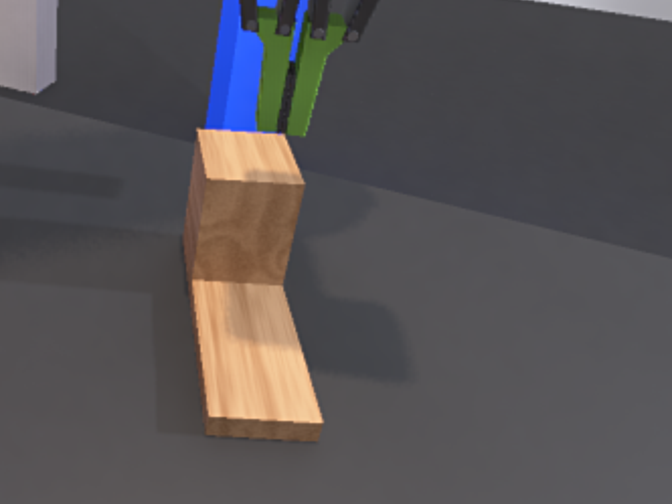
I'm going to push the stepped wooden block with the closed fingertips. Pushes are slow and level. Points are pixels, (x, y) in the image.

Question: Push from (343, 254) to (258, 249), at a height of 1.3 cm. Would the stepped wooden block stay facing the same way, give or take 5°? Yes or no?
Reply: No
